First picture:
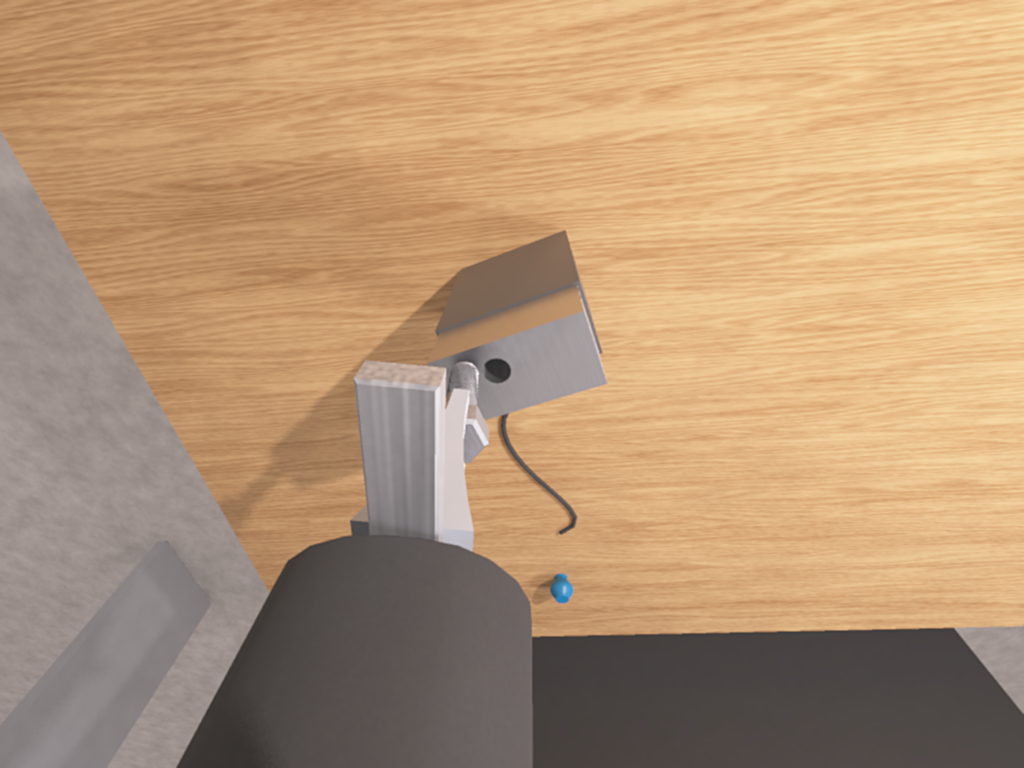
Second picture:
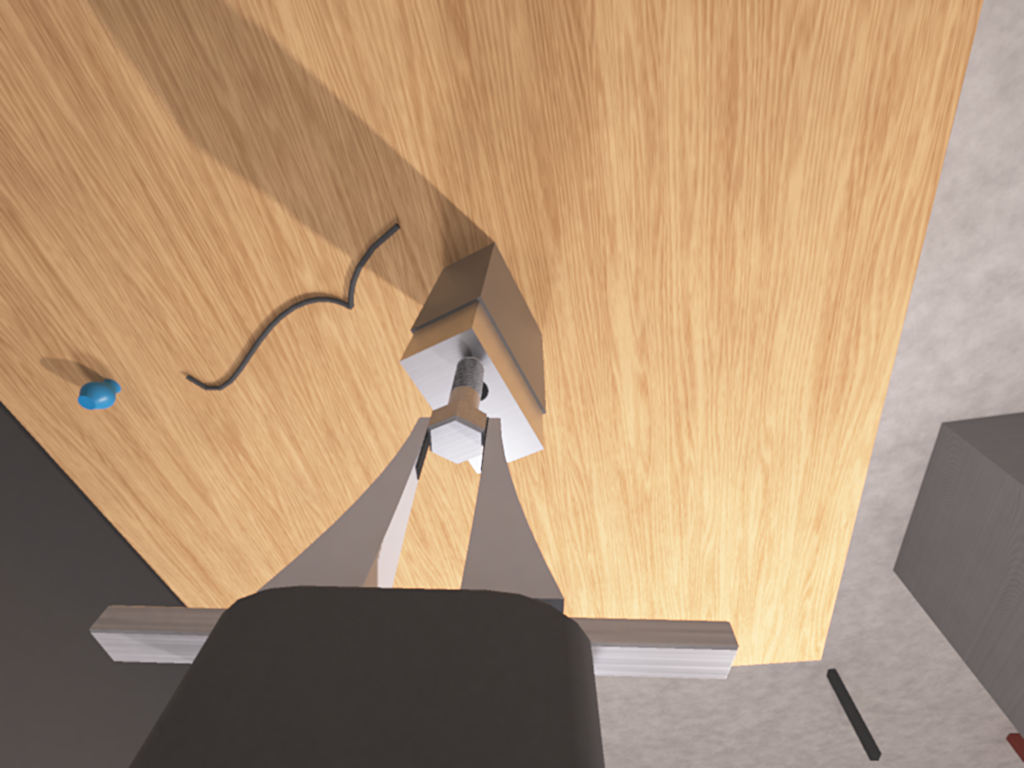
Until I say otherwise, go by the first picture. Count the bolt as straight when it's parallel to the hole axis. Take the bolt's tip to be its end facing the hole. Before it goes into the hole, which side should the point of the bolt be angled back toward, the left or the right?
It should be angled back toward the right.
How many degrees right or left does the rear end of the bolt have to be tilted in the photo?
4° left.
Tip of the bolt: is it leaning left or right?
Left.
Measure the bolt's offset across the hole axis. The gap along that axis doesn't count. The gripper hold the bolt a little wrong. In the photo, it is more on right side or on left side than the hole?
Left side
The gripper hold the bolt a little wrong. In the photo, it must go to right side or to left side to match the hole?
Right side
